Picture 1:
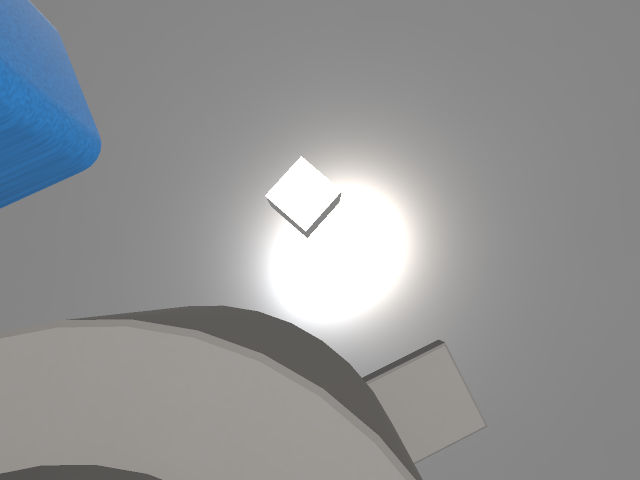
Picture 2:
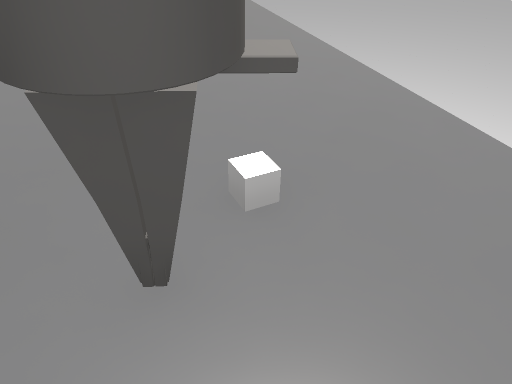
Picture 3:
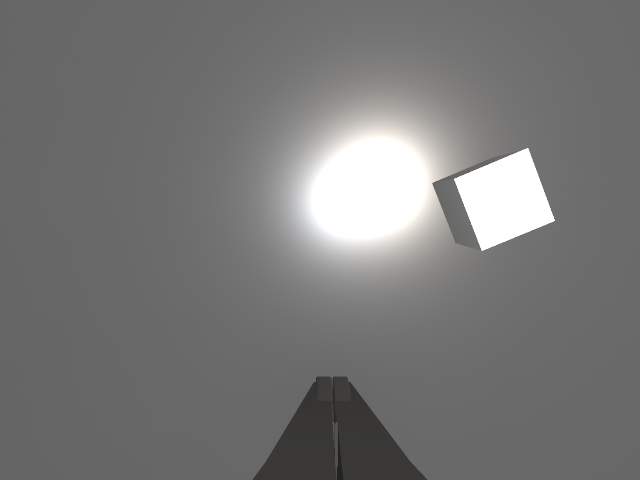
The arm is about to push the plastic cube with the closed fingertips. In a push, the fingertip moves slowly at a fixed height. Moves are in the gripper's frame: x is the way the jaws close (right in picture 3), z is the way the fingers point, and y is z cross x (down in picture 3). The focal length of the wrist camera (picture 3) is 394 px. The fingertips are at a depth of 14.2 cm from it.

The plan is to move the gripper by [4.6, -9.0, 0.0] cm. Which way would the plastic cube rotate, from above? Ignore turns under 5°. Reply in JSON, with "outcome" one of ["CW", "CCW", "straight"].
{"outcome": "CW"}

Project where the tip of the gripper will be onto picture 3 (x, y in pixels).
[467, 144]

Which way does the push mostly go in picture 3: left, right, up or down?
up

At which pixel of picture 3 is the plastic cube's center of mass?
[488, 200]

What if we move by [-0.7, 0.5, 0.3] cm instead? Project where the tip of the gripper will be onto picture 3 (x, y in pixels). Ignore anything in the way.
[312, 409]
